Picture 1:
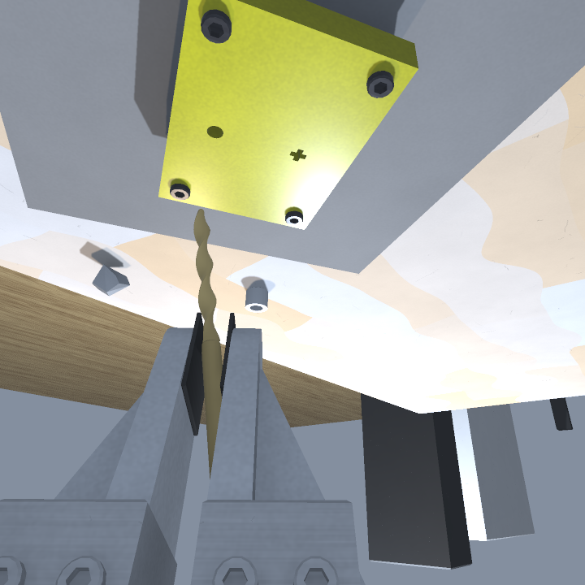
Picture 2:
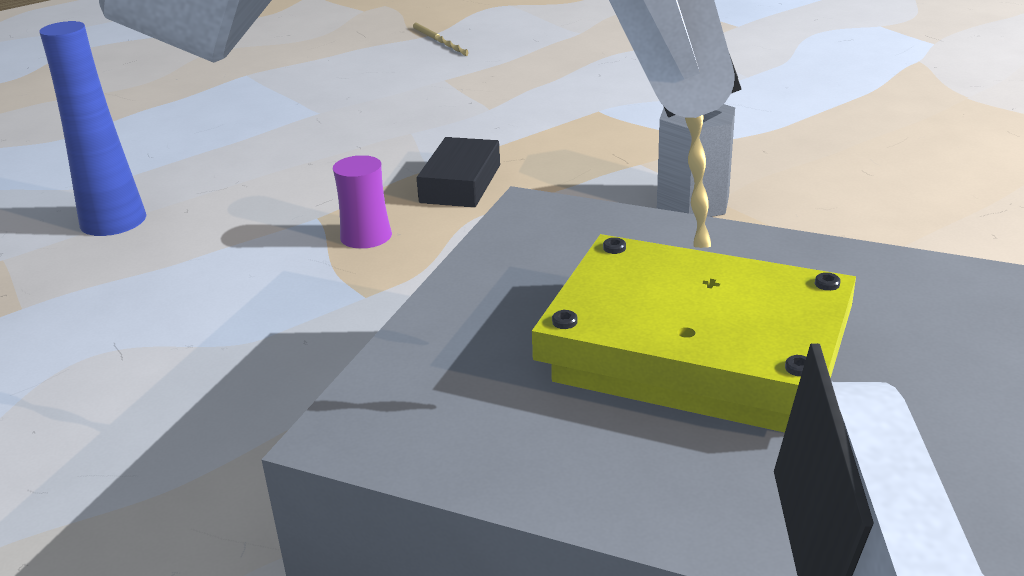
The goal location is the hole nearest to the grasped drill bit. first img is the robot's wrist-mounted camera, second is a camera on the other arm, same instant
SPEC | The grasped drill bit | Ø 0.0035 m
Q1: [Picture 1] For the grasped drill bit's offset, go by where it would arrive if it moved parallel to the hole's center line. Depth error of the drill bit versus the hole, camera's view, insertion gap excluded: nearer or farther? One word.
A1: farther
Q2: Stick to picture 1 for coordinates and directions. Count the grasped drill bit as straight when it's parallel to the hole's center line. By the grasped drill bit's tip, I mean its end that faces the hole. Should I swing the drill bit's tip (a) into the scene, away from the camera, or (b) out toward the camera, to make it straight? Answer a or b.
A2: b
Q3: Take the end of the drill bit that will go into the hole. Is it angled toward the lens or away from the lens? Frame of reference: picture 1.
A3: Away from the lens
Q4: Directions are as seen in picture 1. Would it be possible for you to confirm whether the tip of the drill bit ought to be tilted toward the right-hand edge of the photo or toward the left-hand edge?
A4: It ought to be tilted toward the right-hand edge.
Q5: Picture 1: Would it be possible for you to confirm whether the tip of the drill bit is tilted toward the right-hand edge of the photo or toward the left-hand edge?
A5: It is tilted toward the left-hand edge.
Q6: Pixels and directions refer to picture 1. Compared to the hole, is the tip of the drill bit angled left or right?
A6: Left.
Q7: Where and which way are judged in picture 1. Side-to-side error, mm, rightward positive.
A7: -1 mm
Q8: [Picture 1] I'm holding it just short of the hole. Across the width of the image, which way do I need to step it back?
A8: To the right.
